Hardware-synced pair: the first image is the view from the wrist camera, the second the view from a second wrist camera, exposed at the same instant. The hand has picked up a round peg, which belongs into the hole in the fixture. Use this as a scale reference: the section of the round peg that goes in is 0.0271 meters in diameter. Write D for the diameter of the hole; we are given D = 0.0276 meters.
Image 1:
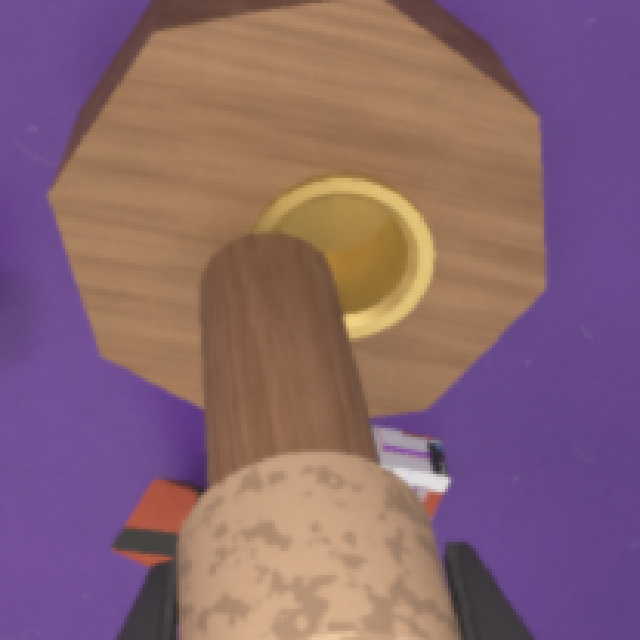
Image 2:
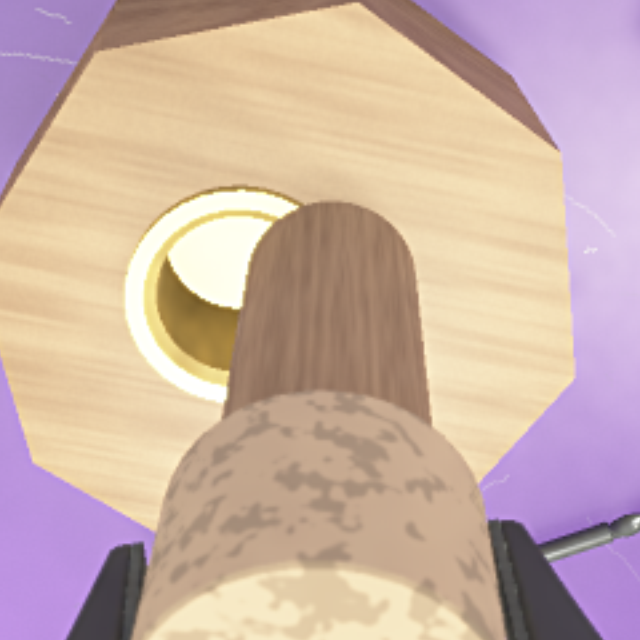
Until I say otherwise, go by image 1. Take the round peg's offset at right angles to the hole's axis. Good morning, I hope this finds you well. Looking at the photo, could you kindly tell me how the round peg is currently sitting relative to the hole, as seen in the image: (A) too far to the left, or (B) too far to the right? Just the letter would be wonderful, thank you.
A
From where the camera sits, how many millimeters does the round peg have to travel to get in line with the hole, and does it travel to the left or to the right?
15.1 mm, to the right
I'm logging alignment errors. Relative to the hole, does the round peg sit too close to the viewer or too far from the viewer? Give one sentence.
It sits too far from the viewer.
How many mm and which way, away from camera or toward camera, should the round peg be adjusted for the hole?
3.2 mm toward the camera.
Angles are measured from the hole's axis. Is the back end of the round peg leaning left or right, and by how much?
Right, 3°
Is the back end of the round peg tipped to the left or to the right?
right
